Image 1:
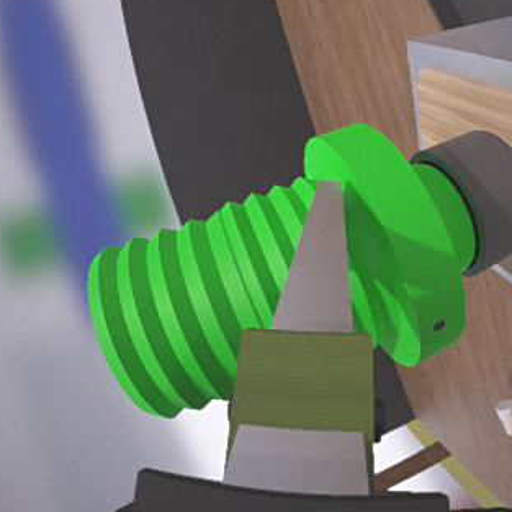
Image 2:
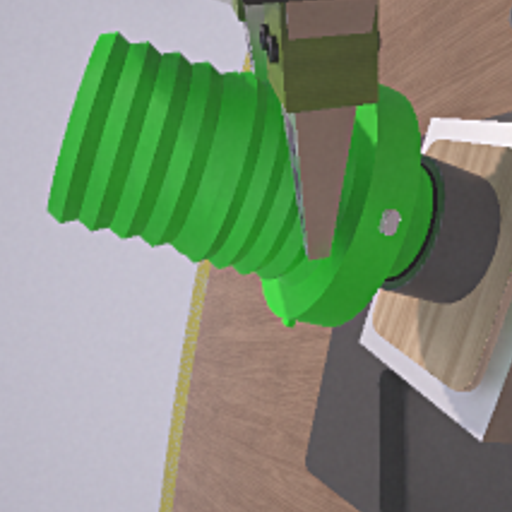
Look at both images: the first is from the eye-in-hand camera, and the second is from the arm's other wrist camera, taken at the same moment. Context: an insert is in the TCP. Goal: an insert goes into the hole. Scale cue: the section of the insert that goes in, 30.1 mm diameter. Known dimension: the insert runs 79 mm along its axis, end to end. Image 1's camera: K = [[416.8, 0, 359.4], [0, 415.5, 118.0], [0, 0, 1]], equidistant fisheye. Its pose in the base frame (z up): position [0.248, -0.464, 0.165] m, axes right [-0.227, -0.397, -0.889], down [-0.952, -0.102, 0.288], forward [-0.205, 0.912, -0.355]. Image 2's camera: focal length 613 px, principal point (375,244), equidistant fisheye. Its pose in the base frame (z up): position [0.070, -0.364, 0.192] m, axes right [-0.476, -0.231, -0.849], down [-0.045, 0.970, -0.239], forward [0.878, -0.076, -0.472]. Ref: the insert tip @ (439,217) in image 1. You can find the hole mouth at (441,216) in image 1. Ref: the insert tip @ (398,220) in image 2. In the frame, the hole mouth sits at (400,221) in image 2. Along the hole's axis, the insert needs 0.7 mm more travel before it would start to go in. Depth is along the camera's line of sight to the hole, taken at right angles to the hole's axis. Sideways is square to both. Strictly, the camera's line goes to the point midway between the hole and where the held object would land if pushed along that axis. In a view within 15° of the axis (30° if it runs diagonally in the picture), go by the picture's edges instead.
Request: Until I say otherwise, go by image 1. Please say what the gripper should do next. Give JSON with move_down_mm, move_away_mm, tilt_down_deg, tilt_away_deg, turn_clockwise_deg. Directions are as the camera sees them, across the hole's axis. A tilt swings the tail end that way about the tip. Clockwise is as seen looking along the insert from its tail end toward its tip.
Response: {"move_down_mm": 0.0, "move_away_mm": 0.0, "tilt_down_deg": 0, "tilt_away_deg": 0, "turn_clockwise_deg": 0}
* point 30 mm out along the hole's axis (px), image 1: (333,264)
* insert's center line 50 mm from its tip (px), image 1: (248,297)
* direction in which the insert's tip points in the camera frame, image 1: [0.89, -0.29, 0.35]
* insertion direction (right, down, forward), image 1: [0.89, -0.29, 0.35]
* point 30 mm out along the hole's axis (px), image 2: (289,187)
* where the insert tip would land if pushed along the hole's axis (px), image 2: (400,221)
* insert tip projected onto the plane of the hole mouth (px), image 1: (441,216)
